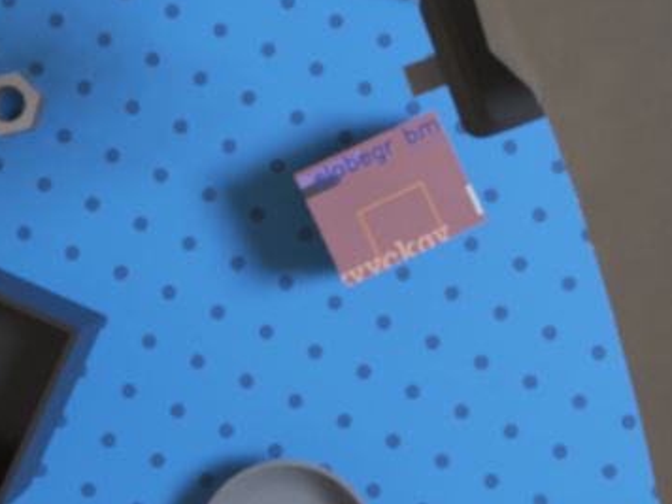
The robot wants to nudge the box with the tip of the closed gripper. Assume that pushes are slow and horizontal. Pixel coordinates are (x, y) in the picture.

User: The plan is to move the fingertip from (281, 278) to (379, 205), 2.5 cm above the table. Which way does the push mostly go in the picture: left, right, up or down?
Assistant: right

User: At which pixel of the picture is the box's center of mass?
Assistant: (390, 196)

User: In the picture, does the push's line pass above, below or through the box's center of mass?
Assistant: Through it

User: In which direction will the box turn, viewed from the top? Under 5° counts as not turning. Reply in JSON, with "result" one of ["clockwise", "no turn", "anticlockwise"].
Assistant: {"result": "no turn"}
